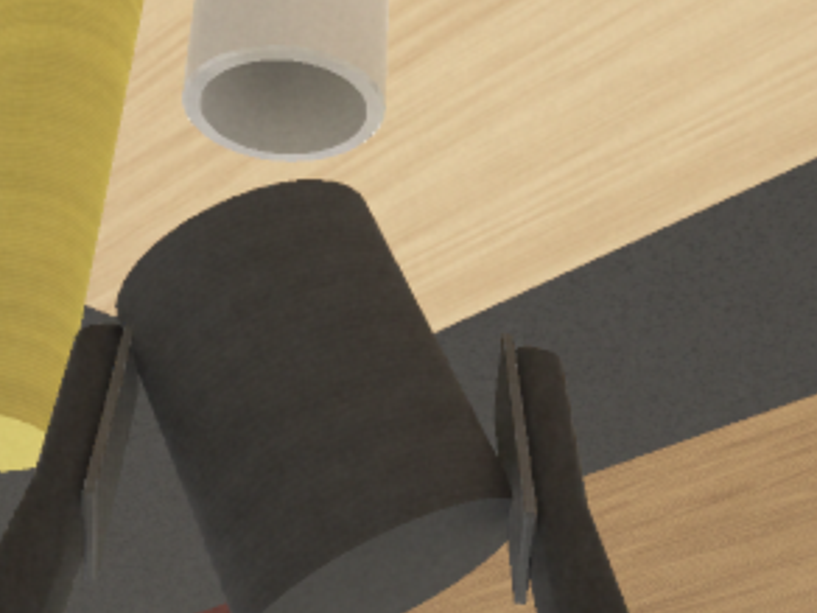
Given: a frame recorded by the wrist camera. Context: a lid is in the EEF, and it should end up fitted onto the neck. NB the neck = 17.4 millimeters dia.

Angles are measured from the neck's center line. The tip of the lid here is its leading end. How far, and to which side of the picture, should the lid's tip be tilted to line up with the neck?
26° to the right

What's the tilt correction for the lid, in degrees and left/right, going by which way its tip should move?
26° right
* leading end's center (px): [243, 260]

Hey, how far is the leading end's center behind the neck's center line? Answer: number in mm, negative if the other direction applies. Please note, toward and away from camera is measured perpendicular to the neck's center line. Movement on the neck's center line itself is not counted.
3.9

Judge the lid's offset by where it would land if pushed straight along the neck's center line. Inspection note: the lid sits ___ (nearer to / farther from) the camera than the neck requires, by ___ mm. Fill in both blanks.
Farther from, 3.9 mm
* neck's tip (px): [283, 109]
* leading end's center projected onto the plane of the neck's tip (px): [255, 131]

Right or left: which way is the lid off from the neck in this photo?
It's off to the left.

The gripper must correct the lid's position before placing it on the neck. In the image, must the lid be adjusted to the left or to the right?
To the right
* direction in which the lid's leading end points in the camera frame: [-0.41, -0.72, 0.56]
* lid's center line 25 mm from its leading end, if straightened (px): [214, 573]
